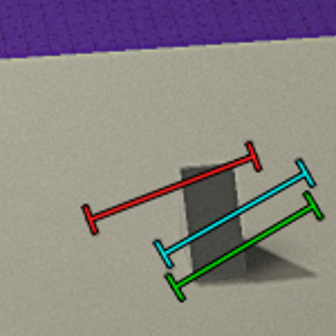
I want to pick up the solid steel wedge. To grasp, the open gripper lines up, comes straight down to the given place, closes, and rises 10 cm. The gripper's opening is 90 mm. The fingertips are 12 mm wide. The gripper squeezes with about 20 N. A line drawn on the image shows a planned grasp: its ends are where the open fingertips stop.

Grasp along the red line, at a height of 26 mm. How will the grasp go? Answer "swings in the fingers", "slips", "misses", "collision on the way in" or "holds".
slips
